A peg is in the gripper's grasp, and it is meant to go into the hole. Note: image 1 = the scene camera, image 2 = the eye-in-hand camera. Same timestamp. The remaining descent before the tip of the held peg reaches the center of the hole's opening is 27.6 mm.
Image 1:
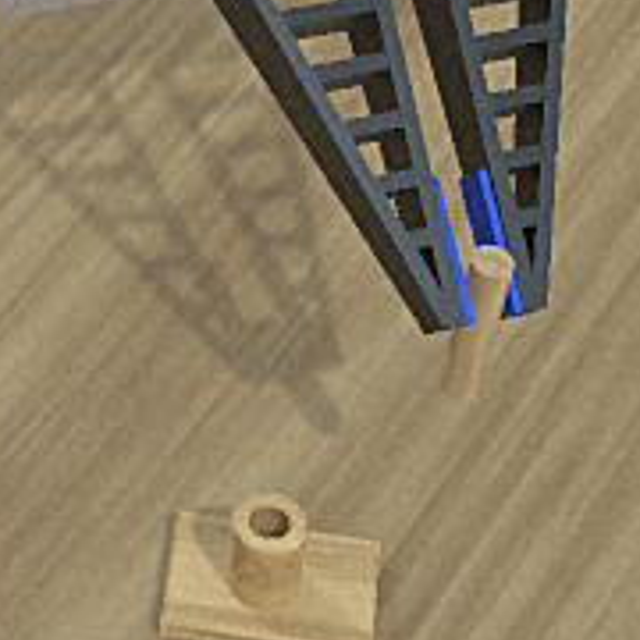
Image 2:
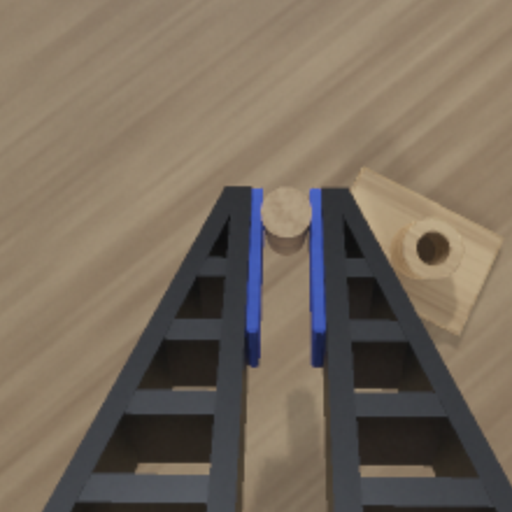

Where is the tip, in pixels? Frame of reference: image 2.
[286, 235]

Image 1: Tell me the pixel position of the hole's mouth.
[270, 521]

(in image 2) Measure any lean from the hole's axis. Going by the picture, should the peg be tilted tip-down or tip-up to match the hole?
tip-up

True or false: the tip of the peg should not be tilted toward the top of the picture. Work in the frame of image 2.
False

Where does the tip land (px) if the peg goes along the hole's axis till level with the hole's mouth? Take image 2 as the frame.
[282, 242]

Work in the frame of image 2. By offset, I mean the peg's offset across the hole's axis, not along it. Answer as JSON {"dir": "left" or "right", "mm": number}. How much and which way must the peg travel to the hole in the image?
{"dir": "right", "mm": 31.9}

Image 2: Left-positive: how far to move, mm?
-31.9 mm

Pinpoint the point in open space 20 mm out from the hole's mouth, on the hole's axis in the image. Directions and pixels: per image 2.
[456, 245]

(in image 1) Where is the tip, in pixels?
[460, 385]

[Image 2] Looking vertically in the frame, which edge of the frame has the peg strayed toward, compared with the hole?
The top edge

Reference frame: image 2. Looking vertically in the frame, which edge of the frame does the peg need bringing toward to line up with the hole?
The bottom edge

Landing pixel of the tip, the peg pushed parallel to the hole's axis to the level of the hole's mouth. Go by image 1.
[441, 487]

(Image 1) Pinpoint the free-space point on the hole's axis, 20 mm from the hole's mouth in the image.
[278, 448]

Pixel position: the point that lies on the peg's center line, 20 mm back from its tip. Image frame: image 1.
[479, 310]

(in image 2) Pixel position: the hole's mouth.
[433, 248]

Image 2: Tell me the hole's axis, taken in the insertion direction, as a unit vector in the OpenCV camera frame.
[-0.02, 0.17, 0.99]

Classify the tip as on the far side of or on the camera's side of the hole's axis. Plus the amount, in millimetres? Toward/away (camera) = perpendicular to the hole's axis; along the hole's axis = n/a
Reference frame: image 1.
14.6 mm to the far side
